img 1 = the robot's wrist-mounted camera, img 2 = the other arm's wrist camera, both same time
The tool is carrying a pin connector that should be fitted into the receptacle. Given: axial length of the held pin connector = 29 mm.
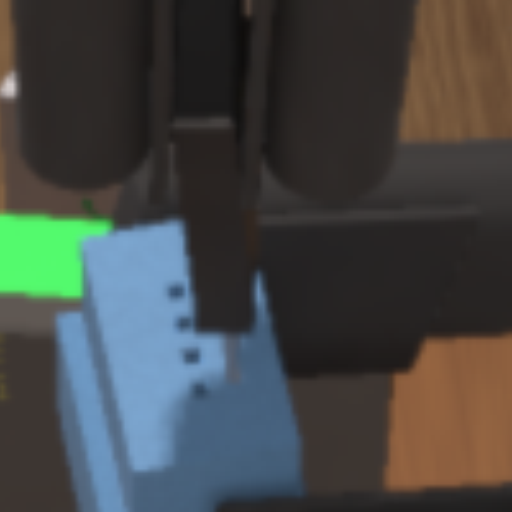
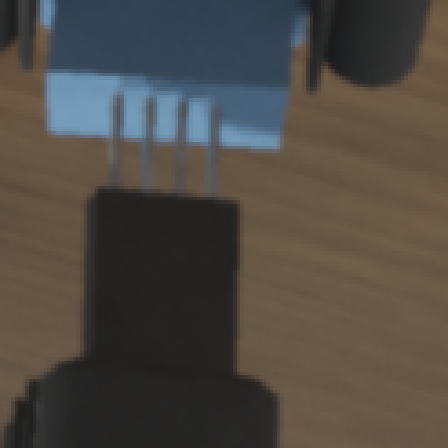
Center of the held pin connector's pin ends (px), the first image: x=235, y=326
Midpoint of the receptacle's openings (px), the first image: x=188, y=339
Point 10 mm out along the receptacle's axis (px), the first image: x=191, y=241
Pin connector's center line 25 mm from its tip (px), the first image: x=210, y=85
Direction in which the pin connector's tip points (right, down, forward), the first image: [0.11, 0.35, 0.93]
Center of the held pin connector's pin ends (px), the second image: x=166, y=100
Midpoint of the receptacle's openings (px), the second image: x=165, y=111
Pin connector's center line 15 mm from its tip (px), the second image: x=160, y=293
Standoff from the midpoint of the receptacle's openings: 0 mm
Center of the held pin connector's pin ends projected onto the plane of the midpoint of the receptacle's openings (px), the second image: x=167, y=94
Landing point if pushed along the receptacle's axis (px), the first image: x=235, y=331
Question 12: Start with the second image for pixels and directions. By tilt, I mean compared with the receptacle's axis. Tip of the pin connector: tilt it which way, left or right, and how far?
3° to the right
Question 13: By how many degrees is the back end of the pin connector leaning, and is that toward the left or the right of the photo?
3°, toward the right.
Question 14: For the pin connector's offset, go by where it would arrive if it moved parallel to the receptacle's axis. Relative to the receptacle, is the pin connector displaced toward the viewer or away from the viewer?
Toward the viewer
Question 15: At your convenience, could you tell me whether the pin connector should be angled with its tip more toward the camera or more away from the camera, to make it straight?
Away
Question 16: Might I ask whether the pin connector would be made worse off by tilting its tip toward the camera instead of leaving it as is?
Yes
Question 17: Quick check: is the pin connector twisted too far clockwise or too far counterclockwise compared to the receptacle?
clockwise
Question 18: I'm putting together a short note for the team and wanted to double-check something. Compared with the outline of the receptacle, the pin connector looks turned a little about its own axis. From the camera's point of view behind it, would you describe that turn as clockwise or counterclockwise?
Clockwise
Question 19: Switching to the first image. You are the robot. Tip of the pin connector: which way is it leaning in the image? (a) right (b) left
a
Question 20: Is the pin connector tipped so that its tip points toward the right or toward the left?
Its tip points toward the right.
